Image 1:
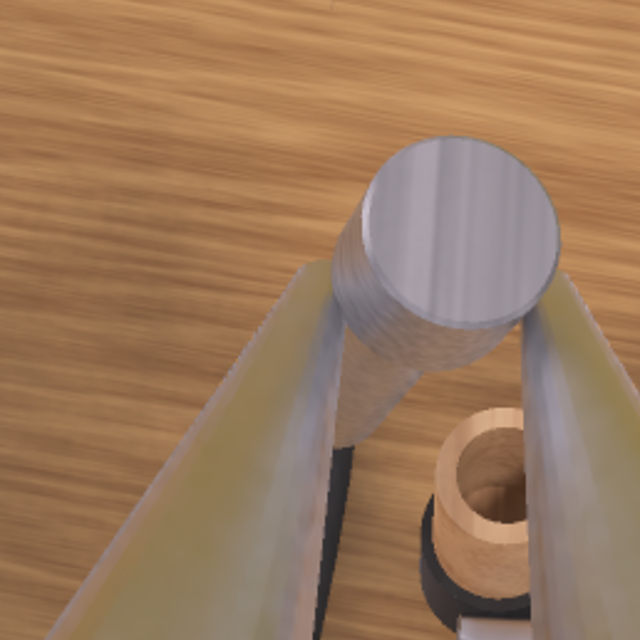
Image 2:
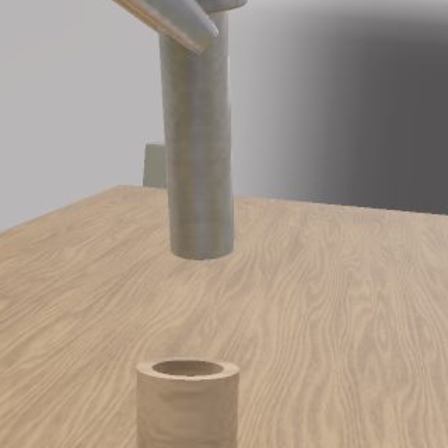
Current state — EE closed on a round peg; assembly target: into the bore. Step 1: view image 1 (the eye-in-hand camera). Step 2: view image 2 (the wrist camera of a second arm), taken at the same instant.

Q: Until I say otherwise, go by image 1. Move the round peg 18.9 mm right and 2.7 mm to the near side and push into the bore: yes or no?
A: No. Swing the round peg's rear end 14 degrees left and 4 degrees to the far side, pivoting on its tip. Then make that move, and slide it straight in.
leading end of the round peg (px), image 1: (335, 398)
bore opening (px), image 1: (506, 474)
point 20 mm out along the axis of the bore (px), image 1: (514, 413)
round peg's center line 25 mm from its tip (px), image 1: (388, 328)
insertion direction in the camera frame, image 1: [-0.04, 0.49, 0.87]
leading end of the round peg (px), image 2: (202, 248)
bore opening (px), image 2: (188, 368)
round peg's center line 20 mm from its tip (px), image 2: (197, 131)
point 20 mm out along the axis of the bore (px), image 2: (190, 239)
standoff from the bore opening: 16.4 mm
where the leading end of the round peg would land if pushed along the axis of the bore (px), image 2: (200, 343)
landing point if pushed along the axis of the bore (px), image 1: (339, 448)
